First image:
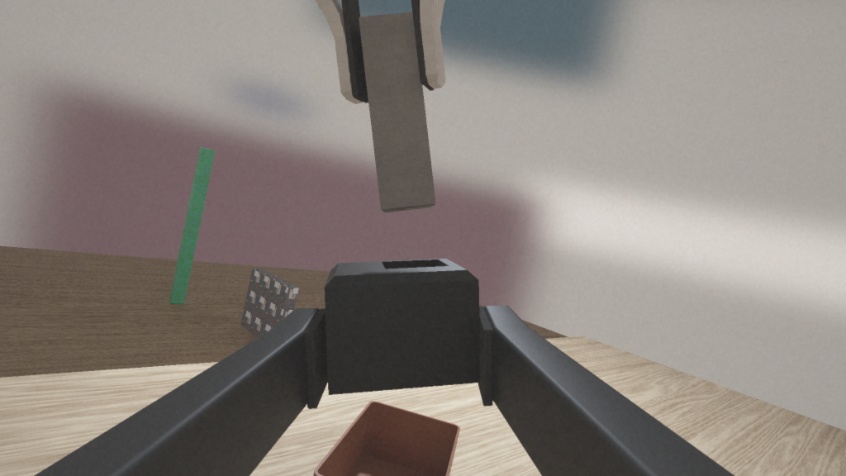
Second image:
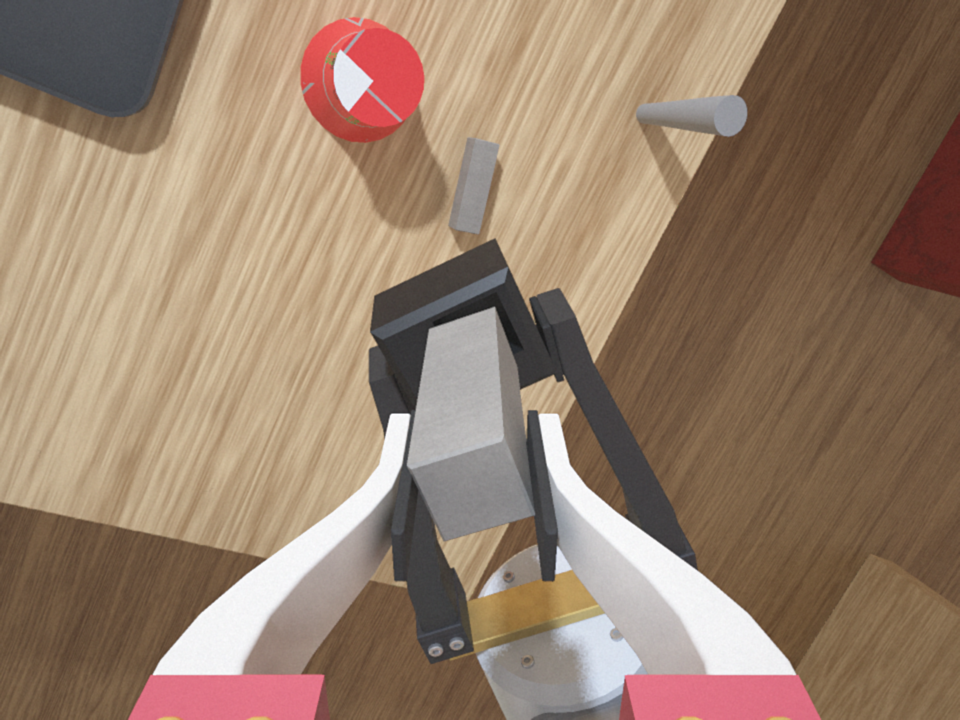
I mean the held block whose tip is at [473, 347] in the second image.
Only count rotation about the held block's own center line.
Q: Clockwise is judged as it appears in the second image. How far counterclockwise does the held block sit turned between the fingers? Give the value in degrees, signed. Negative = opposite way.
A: 20
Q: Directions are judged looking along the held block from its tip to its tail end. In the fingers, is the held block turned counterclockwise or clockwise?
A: Clockwise
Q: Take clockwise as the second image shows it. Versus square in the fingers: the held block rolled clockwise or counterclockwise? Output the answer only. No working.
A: Counterclockwise
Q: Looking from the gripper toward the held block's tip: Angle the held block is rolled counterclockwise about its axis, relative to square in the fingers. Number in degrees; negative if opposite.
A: 20
